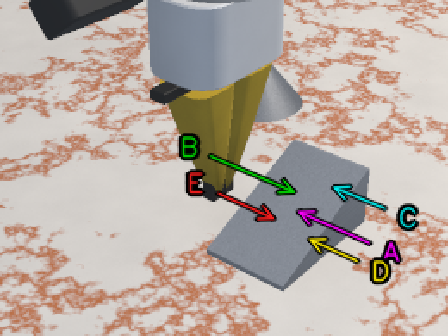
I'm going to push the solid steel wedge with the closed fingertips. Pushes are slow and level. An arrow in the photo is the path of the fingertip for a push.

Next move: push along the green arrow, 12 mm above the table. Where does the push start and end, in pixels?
From (210, 156) to (293, 191)

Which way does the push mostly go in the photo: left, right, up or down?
right

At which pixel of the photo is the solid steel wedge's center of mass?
(300, 209)

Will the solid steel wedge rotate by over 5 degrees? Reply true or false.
true
